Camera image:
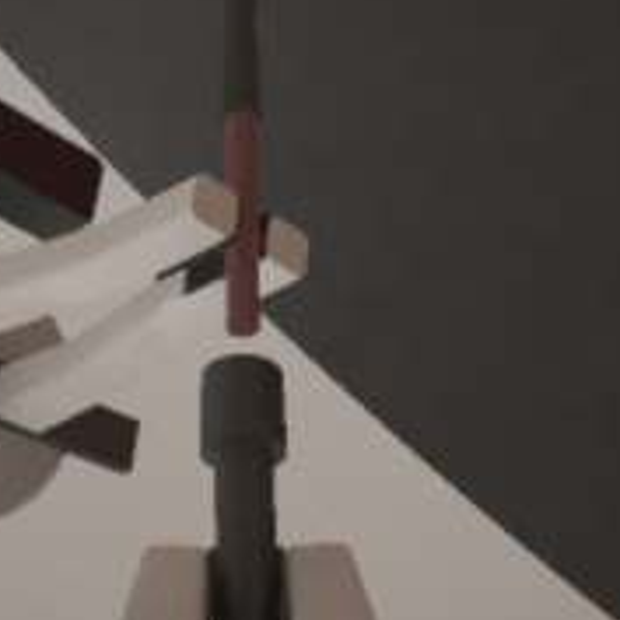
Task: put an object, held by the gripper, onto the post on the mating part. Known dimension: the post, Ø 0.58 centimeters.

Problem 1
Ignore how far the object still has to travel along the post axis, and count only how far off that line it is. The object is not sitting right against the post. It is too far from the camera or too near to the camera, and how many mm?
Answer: Too far from the camera, by 4.2 mm.

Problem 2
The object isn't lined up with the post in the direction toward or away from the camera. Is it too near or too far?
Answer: Too far

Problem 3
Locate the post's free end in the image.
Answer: (243, 328)

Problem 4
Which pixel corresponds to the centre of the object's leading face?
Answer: (242, 375)

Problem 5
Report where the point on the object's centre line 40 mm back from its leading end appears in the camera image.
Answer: (247, 604)

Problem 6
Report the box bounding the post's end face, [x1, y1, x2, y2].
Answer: [225, 318, 260, 337]

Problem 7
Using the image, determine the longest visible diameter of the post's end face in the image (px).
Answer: 36 px

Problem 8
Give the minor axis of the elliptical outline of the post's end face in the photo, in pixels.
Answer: 20 px

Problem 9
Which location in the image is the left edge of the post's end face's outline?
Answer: (225, 328)

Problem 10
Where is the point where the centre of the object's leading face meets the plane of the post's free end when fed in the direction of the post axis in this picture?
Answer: (241, 342)

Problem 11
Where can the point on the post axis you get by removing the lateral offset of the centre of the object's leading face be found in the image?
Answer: (243, 361)

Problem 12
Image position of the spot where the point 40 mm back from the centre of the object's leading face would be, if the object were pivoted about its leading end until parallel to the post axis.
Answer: (245, 607)
